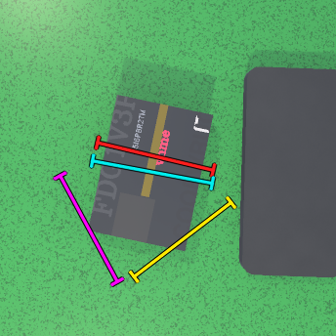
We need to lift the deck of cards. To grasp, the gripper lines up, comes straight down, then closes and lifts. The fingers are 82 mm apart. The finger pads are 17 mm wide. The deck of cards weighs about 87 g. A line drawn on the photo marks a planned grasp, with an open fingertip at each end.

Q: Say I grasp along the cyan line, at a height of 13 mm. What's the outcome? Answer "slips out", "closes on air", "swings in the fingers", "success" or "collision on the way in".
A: success
